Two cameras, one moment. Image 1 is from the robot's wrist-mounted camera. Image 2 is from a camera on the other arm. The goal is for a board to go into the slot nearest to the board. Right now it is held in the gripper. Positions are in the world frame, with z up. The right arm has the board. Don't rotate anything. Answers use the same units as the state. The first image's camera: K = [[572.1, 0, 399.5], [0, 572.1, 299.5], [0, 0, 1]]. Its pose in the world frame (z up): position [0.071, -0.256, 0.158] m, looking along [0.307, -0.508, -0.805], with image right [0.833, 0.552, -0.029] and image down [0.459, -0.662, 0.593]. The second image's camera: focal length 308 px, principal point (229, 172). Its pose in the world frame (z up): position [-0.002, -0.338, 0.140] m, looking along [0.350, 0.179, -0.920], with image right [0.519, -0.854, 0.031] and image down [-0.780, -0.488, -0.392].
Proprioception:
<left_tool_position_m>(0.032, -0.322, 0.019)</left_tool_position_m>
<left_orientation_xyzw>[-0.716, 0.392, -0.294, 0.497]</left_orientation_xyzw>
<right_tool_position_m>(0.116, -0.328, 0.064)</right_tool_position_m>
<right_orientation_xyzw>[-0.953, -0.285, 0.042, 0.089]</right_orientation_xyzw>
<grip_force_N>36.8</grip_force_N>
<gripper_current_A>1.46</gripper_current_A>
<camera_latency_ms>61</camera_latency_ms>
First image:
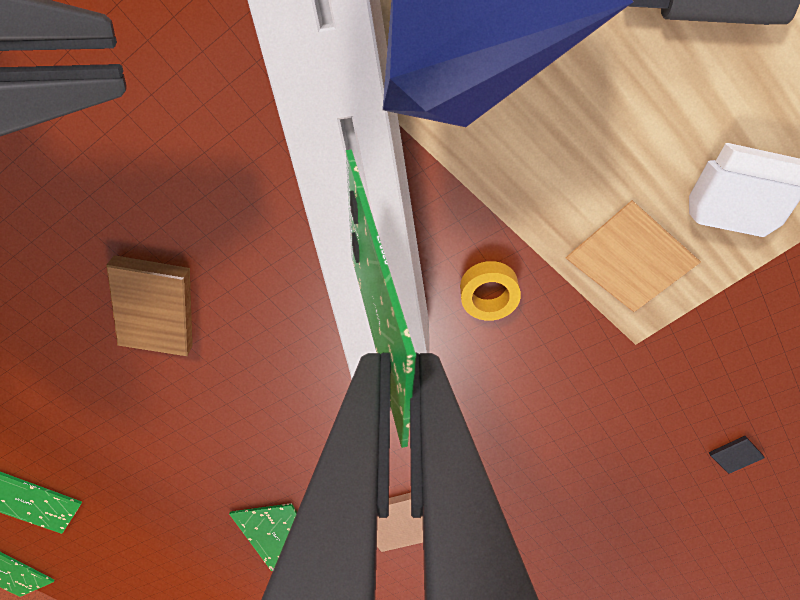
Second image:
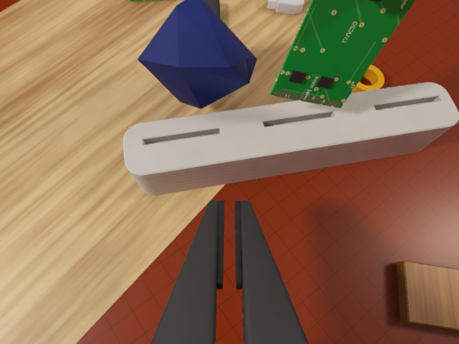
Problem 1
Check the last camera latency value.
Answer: 61 ms

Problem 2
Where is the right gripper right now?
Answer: (0.116, -0.328, 0.064)

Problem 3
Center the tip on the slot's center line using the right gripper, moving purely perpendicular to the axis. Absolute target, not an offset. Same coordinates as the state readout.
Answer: (0.117, -0.328, 0.064)
